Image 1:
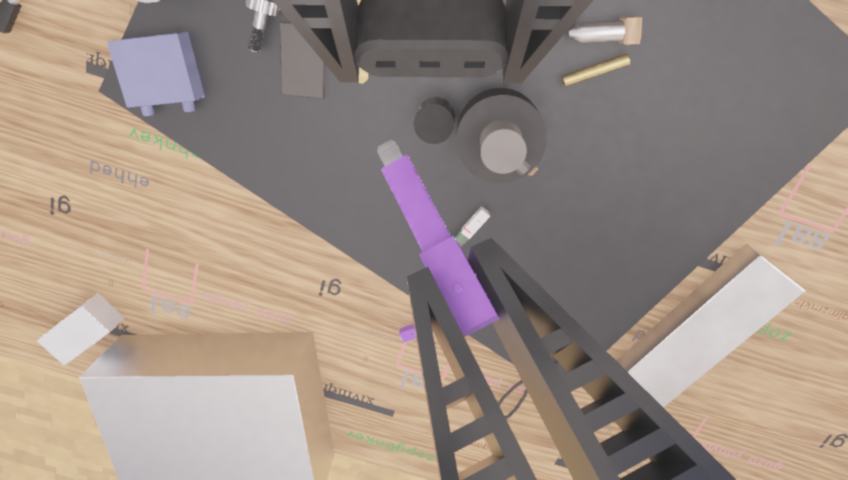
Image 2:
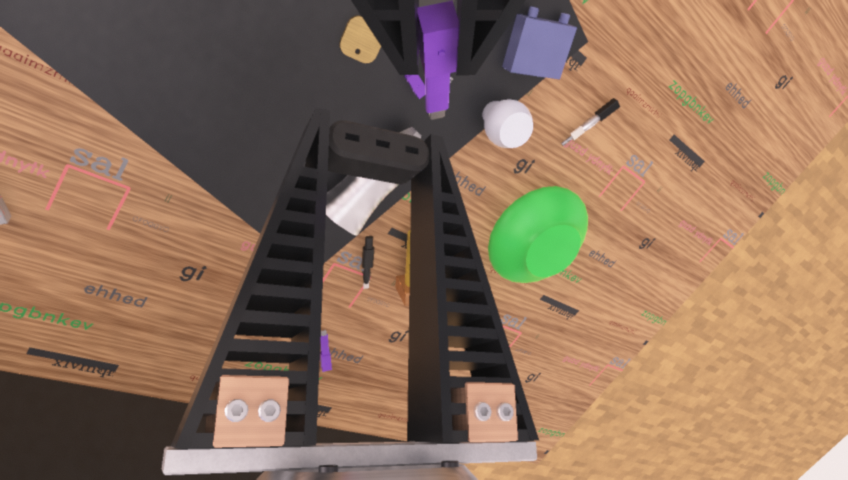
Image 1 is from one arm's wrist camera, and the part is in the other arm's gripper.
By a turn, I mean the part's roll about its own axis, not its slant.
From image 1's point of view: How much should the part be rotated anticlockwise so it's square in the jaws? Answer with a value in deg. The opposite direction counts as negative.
-13.9
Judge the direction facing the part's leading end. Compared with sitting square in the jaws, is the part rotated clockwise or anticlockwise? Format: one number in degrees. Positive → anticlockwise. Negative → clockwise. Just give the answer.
-13.9
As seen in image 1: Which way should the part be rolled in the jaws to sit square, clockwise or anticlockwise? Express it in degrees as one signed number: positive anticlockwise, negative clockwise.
-13.9
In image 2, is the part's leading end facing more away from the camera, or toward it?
Away
